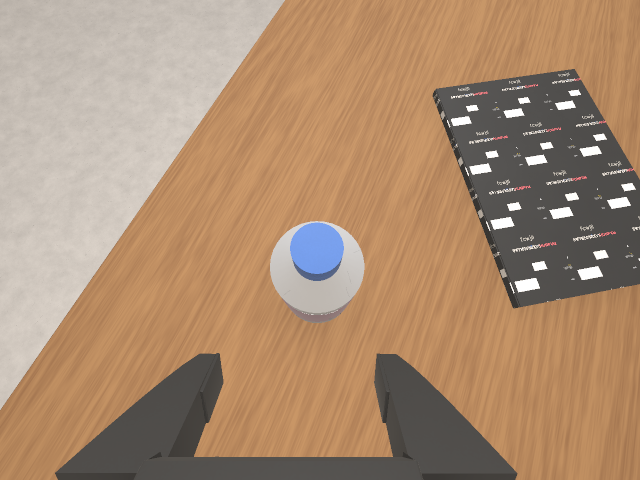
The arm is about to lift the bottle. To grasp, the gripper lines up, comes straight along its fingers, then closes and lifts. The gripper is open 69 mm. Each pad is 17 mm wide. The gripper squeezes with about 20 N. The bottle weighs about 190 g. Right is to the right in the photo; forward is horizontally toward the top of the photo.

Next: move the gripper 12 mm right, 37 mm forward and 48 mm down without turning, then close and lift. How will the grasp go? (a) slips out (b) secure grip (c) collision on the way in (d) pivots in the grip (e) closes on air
a
